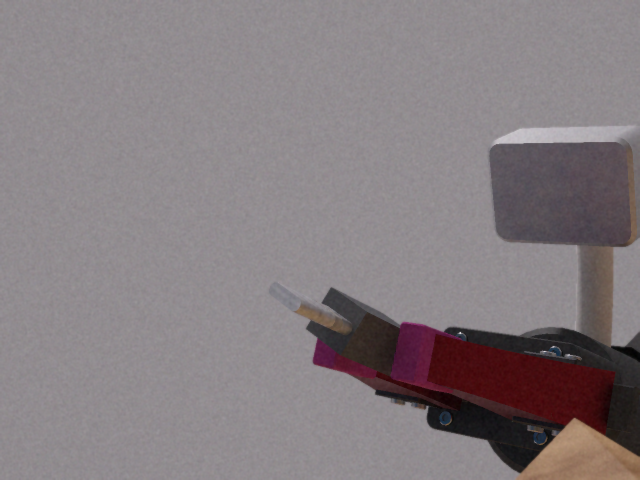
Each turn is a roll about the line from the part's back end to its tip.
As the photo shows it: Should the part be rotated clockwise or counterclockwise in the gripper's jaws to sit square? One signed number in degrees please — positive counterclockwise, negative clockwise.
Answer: 22

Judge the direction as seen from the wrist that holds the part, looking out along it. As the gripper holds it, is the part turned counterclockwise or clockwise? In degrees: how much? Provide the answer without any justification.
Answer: counterclockwise, 22°

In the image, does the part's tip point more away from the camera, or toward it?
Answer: toward

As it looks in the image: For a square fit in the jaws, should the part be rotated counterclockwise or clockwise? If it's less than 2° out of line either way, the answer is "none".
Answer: counterclockwise
